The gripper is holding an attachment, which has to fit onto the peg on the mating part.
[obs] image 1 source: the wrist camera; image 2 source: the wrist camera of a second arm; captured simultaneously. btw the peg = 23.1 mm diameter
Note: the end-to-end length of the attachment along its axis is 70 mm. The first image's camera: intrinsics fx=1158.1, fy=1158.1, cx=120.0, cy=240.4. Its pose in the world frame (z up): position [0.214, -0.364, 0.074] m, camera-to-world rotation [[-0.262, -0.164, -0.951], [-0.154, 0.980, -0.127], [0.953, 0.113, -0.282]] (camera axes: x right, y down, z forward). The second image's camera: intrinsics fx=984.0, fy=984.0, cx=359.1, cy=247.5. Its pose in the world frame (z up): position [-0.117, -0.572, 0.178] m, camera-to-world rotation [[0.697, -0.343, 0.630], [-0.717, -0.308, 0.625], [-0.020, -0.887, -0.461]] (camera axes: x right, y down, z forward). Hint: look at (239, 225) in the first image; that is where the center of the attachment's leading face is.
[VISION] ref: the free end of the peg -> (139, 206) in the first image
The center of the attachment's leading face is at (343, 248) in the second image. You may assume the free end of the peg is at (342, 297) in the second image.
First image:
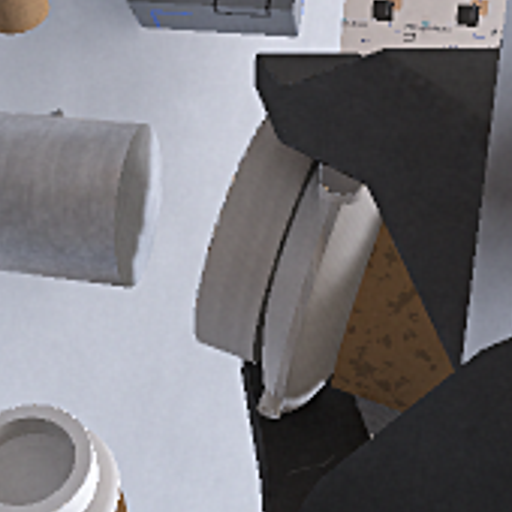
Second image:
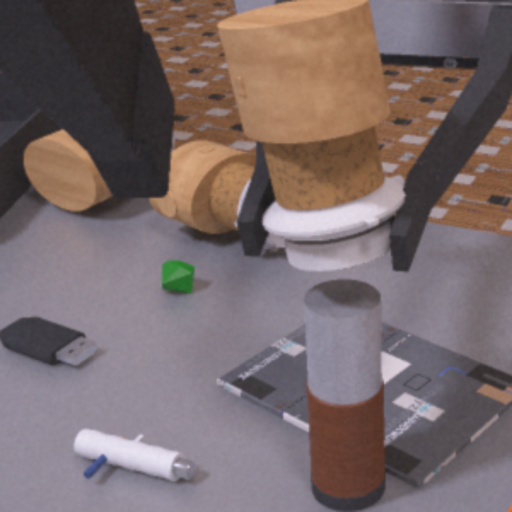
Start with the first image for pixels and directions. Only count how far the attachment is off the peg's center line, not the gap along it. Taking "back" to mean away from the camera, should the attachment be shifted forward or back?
back

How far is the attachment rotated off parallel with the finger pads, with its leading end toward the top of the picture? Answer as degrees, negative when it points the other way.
+12

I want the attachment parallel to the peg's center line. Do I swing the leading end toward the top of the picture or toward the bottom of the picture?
down

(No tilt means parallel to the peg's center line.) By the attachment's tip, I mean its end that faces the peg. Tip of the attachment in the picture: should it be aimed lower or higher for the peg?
lower

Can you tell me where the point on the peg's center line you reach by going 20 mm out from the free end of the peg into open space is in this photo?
(280, 221)

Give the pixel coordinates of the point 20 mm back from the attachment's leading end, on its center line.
(384, 274)

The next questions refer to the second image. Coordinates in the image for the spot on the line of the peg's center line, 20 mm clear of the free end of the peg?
(340, 238)

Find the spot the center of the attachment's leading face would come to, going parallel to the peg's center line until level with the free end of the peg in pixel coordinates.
(345, 292)

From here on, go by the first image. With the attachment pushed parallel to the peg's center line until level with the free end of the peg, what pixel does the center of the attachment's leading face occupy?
(132, 213)

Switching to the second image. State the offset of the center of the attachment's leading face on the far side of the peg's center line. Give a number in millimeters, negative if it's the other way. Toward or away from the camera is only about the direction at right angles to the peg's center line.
+3.1

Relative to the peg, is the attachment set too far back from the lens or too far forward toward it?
Too far back from the lens, 3.1 mm.
